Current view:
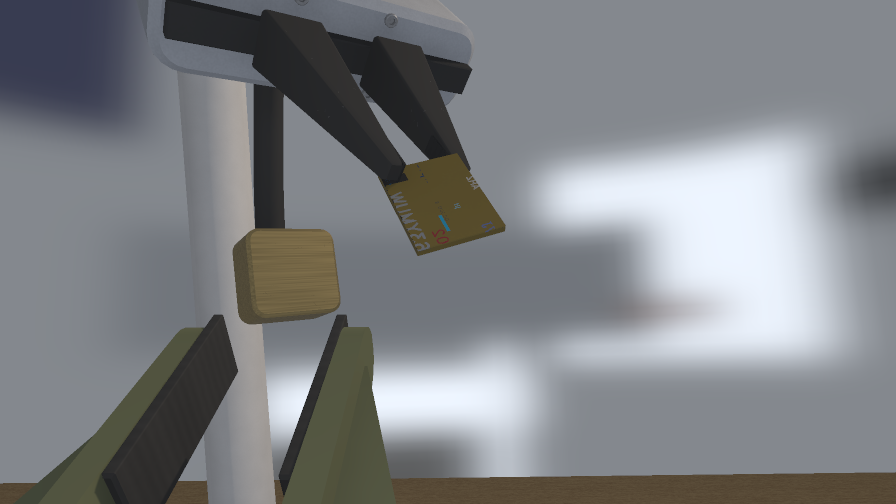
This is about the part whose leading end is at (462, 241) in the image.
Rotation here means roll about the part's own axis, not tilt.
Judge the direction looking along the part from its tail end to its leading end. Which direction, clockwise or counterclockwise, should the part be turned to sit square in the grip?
counterclockwise
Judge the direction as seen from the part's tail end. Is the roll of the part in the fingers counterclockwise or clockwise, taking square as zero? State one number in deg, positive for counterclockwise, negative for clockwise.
-23
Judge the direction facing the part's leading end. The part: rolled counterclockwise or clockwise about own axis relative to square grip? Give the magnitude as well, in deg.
23° counterclockwise
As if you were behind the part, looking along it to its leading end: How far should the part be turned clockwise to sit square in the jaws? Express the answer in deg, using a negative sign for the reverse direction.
-23
